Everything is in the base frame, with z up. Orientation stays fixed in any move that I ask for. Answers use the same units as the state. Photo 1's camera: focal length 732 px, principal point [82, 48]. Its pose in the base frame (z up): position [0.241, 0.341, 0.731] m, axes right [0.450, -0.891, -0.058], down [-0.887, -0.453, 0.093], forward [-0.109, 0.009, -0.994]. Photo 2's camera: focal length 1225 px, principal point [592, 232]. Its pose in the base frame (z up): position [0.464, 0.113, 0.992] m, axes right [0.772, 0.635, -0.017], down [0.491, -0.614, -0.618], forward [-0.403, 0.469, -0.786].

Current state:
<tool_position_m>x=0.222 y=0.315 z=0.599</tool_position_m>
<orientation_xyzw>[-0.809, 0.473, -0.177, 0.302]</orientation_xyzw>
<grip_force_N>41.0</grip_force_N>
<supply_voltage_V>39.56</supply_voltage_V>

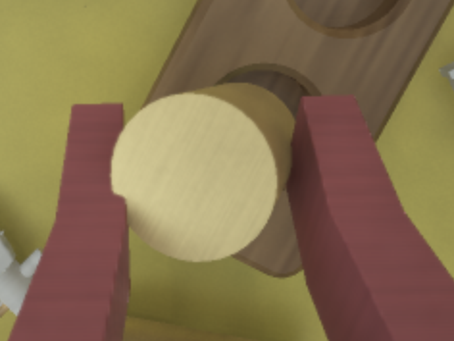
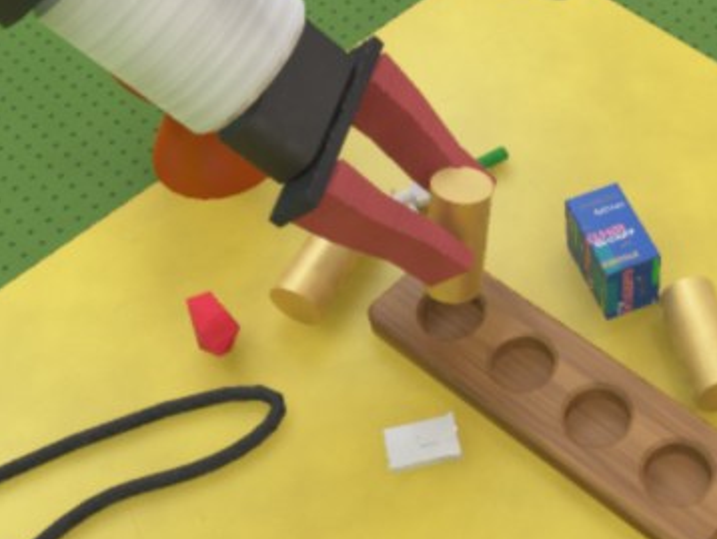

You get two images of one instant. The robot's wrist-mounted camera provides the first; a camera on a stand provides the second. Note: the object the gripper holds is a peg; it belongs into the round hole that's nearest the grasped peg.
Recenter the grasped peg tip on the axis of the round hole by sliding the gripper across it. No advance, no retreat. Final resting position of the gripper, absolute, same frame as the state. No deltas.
x=0.226 y=0.309 z=0.599
